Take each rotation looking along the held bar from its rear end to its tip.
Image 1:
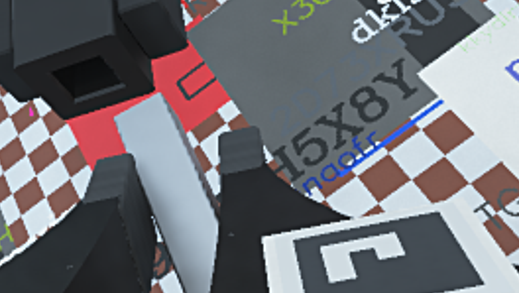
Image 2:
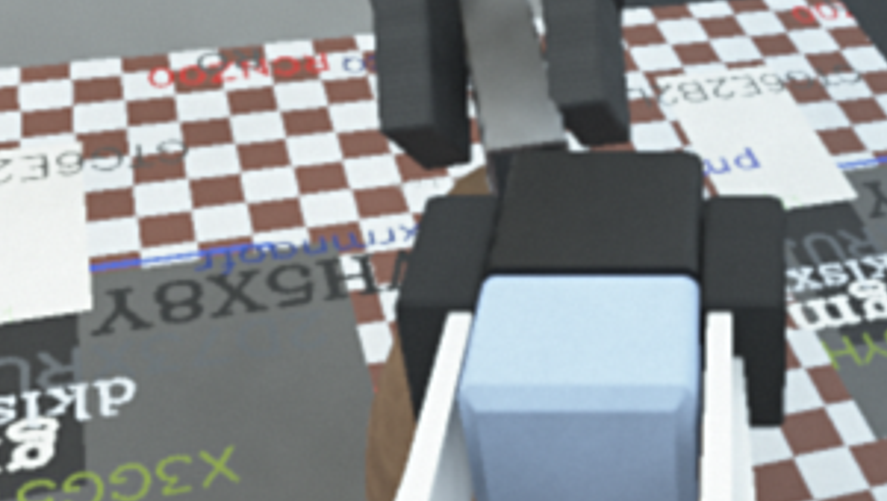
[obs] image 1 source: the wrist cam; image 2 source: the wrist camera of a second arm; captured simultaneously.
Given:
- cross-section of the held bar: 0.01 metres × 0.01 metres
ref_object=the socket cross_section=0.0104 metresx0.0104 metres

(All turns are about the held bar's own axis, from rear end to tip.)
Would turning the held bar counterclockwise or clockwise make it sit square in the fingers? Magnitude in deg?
Clockwise, 9°
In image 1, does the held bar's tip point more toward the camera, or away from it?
Away
